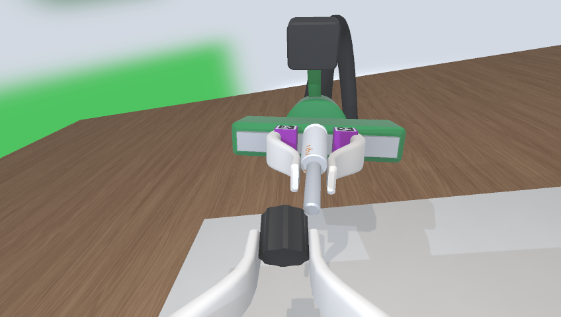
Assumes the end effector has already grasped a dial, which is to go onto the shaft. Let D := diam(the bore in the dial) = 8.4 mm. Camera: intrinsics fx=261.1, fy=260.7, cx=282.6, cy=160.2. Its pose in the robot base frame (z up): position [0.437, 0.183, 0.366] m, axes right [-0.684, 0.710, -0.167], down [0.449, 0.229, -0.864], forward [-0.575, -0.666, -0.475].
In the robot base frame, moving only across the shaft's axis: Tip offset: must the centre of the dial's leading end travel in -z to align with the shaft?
Yes

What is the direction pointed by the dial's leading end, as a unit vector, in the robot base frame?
[-0.72, -0.59, 0.35]

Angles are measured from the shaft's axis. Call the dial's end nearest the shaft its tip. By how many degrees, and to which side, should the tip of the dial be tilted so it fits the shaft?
7° to the right

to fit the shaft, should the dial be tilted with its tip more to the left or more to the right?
right

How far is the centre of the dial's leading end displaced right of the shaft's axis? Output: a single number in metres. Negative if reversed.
-0.0121

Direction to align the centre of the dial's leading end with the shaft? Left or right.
Right

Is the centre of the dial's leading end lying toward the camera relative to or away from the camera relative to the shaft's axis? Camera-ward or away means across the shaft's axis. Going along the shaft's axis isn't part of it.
Away

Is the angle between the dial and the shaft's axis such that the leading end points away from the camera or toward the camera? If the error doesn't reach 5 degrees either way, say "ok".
Toward

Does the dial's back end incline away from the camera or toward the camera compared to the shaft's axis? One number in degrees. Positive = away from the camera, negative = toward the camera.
13

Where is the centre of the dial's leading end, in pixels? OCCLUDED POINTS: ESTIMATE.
[284, 216]

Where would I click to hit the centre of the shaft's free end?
[311, 210]

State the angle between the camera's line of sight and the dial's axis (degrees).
62 degrees

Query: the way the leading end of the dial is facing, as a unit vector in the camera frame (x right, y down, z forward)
[0.01, -0.76, 0.64]

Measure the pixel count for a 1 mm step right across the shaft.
2.2

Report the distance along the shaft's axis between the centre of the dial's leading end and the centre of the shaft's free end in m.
0.0044 m

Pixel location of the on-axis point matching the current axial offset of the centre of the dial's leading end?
[311, 217]

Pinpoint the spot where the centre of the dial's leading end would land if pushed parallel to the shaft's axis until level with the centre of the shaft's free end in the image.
[285, 209]
